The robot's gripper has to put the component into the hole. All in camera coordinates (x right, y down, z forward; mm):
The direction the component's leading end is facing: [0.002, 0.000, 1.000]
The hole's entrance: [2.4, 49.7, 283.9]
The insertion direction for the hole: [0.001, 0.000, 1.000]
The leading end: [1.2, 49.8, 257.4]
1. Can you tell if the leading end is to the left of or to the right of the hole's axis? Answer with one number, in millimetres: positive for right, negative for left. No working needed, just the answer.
-1.3
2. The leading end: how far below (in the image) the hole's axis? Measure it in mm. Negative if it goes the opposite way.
0.1
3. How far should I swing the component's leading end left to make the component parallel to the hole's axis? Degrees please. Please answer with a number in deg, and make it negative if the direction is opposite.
0
